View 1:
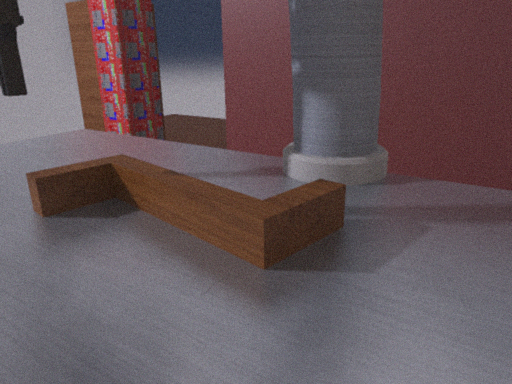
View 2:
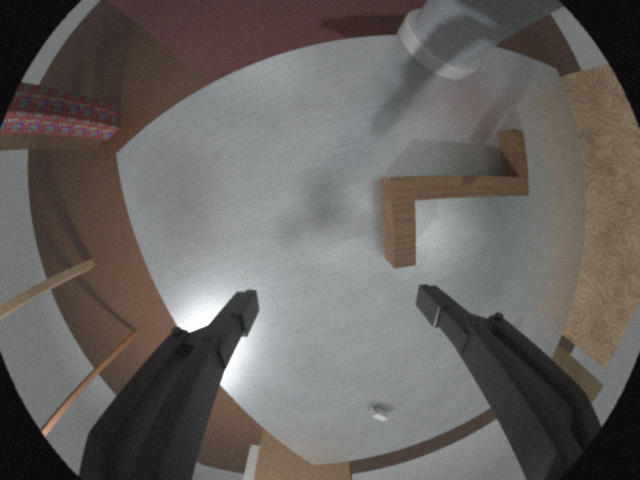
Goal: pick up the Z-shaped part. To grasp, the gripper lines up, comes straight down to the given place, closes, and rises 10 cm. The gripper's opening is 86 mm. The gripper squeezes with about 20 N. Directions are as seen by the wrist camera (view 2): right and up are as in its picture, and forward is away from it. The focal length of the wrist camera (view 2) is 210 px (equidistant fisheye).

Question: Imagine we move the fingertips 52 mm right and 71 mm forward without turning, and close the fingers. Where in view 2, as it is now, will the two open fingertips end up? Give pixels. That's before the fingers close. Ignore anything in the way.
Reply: [342, 277] and [432, 272]

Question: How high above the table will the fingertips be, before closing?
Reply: 9 mm

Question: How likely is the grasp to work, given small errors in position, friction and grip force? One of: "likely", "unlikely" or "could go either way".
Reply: unlikely

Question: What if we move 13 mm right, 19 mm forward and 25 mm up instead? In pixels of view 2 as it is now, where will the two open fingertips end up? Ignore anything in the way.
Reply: [287, 251] and [424, 248]

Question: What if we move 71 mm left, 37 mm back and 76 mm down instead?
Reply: [153, 413] and [285, 448]
